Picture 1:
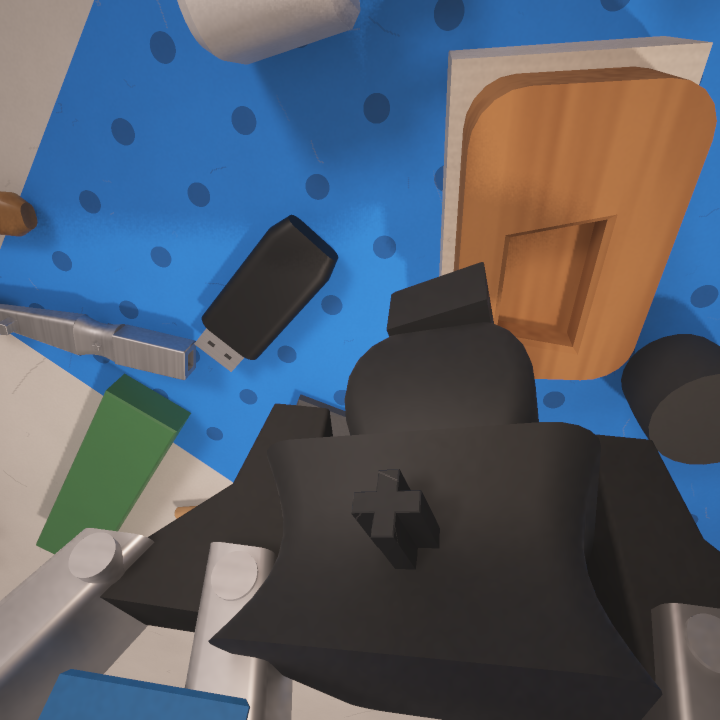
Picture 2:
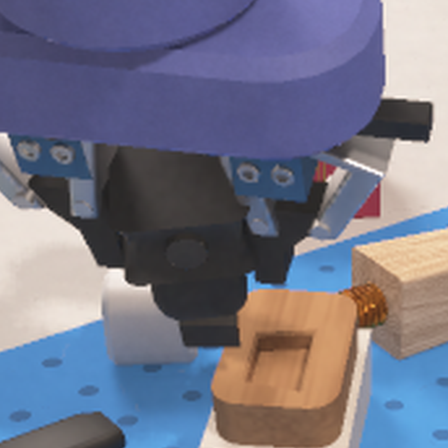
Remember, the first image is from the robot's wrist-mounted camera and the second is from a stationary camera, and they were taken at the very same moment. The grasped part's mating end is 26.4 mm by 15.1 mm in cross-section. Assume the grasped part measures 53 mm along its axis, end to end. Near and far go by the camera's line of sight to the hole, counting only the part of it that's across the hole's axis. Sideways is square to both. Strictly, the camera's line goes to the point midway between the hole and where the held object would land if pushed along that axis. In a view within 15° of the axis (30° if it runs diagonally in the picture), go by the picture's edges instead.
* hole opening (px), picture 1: (546, 291)
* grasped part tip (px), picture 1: (449, 327)
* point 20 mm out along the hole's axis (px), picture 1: (570, 354)
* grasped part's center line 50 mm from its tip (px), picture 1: (446, 665)
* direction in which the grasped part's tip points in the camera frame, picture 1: [0.13, -0.74, 0.66]
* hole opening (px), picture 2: (279, 357)
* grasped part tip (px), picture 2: (210, 318)
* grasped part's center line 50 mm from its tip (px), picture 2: (179, 180)
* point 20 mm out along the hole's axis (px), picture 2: (274, 301)
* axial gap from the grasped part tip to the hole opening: 12.5 mm
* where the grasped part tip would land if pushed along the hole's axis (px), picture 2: (215, 353)
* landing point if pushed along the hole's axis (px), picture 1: (447, 291)
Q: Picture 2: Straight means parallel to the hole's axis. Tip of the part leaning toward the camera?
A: No
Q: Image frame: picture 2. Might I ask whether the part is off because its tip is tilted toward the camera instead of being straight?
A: No
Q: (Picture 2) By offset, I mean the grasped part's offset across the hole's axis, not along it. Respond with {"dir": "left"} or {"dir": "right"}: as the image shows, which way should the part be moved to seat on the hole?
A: {"dir": "right"}
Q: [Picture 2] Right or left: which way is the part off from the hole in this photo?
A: It's off to the left.
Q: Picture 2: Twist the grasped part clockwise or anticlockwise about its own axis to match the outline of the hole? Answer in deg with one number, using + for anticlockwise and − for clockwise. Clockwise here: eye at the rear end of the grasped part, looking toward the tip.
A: -14
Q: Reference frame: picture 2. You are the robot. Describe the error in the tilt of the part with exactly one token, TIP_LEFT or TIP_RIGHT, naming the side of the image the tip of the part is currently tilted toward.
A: TIP_RIGHT
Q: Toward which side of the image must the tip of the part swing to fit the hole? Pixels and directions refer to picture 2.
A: Left
